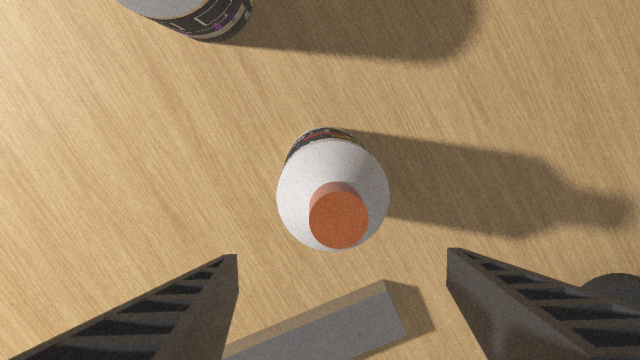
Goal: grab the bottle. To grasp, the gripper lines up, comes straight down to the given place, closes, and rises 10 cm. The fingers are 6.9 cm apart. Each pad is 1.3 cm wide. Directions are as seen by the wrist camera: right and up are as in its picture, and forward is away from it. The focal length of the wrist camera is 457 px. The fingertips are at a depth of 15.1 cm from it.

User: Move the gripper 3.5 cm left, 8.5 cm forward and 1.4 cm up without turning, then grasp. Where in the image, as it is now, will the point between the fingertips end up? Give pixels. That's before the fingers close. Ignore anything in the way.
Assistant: [267, 210]

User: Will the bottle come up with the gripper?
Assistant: No

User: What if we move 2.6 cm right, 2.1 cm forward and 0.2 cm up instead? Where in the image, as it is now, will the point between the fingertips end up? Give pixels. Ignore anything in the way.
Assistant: [409, 254]

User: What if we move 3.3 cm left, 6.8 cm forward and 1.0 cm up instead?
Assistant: [266, 220]

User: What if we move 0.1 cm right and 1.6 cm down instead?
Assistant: [345, 317]

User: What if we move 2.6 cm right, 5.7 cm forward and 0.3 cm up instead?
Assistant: [394, 237]

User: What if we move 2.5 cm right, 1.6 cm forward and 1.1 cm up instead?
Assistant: [408, 230]

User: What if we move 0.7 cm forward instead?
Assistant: [341, 266]

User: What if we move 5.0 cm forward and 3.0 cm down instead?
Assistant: [337, 316]

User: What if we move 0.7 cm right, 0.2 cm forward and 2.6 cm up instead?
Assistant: [365, 190]
